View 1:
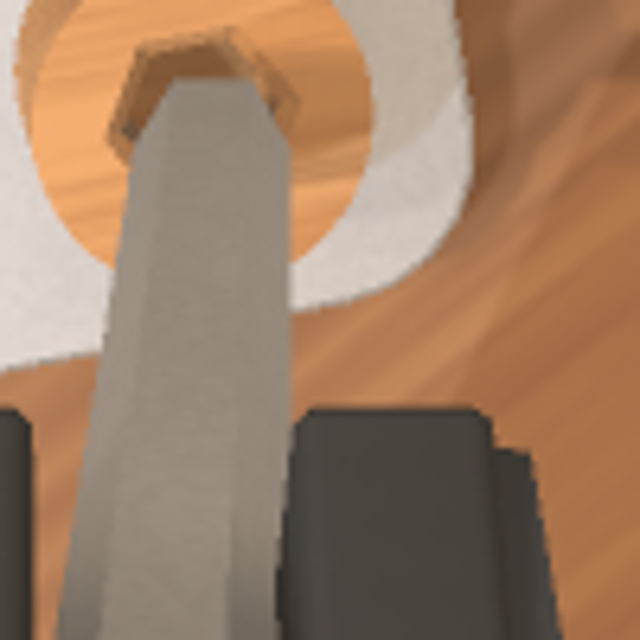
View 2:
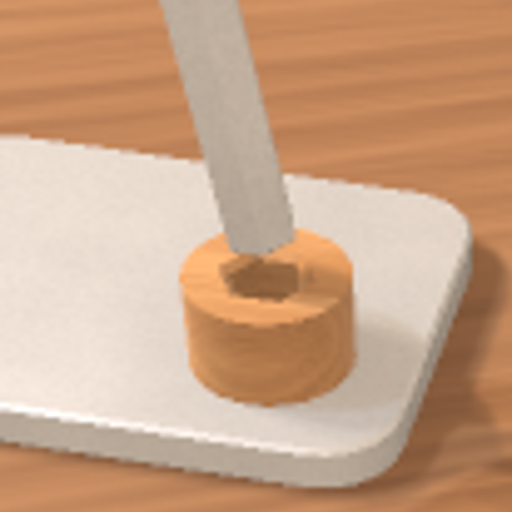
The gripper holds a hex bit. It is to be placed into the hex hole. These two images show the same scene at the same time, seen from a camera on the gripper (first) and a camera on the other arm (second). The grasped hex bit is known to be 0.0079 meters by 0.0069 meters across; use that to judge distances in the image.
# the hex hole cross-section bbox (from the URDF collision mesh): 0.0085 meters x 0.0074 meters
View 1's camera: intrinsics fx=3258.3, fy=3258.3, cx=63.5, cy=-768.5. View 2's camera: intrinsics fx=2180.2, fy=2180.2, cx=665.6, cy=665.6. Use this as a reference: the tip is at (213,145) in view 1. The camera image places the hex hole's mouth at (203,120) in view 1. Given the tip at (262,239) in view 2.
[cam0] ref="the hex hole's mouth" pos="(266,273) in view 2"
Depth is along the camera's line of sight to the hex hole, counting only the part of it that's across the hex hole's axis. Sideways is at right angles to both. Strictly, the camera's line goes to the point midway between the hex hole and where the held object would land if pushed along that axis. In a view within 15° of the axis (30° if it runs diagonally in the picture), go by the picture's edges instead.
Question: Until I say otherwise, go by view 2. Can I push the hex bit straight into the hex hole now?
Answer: No. Swing the hex bit's back end 9 deg right and 4 deg to the near side, pivoting on its tip. Roll it 10 deg counterclockwise, as seen from its back end. Then slide it straight in.
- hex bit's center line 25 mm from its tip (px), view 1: (197,323)
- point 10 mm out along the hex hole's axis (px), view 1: (232,178)
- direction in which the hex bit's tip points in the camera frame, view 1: [0.07, -0.03, 1.00]
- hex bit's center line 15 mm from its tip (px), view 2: (228,108)
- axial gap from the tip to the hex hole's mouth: 4.3 mm
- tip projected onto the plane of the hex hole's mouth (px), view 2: (265,273)
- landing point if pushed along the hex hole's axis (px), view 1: (200,121)
